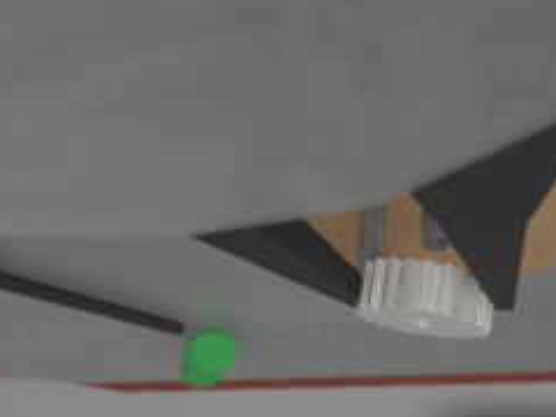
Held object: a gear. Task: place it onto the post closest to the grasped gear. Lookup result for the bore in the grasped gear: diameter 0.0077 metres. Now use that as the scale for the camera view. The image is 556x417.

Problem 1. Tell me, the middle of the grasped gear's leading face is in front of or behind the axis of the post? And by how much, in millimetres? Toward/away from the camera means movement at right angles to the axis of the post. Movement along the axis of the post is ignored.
0.3 mm behind
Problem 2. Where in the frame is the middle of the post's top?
(435, 247)
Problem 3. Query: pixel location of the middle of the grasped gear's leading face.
(430, 279)
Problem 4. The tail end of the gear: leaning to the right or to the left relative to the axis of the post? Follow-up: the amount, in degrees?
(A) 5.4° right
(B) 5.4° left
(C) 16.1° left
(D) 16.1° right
B
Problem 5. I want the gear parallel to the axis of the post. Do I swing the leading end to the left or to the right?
left
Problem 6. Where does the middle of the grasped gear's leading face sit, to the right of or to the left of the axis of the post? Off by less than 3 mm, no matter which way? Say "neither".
neither
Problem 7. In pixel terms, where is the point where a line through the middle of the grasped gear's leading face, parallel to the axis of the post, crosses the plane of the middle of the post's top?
(432, 248)
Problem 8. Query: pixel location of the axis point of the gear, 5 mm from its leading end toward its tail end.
(427, 303)
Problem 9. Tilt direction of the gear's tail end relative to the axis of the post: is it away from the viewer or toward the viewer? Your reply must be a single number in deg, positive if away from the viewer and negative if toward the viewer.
2.1
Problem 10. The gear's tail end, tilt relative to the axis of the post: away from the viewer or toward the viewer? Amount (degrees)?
2.1° away
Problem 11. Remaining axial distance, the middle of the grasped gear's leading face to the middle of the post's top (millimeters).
6.5 mm
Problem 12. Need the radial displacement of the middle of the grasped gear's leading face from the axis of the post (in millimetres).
0.7
